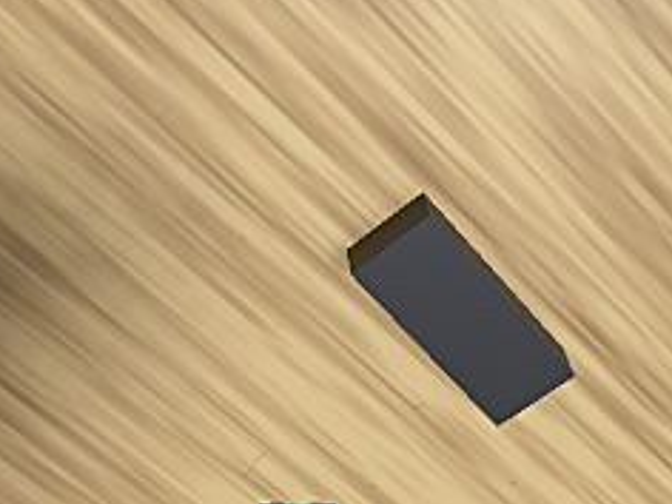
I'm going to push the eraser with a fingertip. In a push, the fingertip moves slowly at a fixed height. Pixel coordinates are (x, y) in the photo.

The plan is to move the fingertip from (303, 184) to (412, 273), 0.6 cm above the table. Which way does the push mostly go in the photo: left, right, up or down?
right

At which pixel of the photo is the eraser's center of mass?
(461, 312)

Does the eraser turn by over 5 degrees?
No
